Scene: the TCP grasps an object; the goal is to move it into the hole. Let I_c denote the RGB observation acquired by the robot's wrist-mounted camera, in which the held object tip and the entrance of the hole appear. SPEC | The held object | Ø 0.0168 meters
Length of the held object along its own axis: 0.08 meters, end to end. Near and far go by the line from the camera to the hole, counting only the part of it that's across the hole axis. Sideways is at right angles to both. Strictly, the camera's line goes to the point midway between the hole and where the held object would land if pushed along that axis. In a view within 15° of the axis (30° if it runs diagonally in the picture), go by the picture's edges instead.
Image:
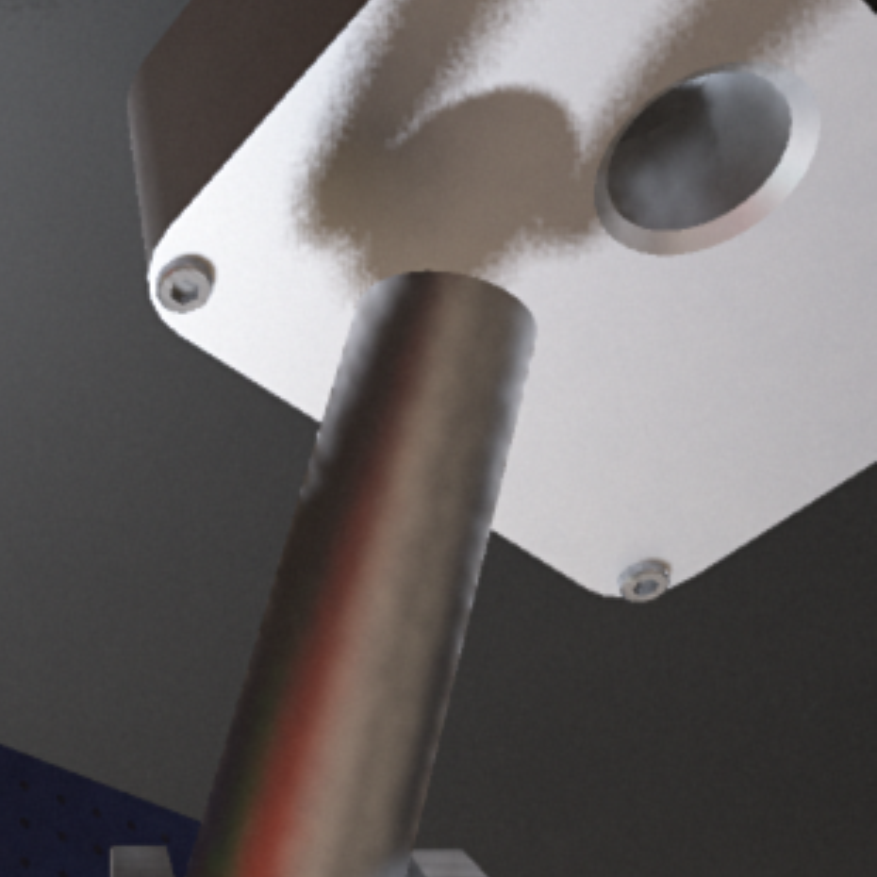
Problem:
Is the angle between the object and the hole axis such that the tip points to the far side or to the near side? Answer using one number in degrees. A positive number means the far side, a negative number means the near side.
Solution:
-6
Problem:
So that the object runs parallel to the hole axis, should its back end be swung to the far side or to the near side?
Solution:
near side
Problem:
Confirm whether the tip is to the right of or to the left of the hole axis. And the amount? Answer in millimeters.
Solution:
left, 26 mm
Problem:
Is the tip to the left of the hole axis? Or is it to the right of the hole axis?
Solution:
left
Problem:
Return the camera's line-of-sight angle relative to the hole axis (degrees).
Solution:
38 deg
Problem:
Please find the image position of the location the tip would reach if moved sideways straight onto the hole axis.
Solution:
[778, 257]
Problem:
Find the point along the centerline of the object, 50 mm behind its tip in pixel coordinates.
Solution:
[308, 821]
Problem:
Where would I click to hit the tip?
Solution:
[443, 326]
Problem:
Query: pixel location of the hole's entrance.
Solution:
[704, 164]
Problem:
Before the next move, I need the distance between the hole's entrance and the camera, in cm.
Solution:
15.1 cm
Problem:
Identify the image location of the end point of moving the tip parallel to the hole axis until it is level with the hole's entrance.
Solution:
[404, 230]
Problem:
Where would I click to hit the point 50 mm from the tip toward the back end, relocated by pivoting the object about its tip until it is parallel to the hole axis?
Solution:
[617, 751]
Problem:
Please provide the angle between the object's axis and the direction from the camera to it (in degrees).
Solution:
56 deg
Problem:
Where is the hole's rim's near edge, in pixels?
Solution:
[673, 100]
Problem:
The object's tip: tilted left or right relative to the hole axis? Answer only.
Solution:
right
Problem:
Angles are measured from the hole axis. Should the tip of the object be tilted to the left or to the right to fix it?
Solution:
The tip should be tilted to the left.
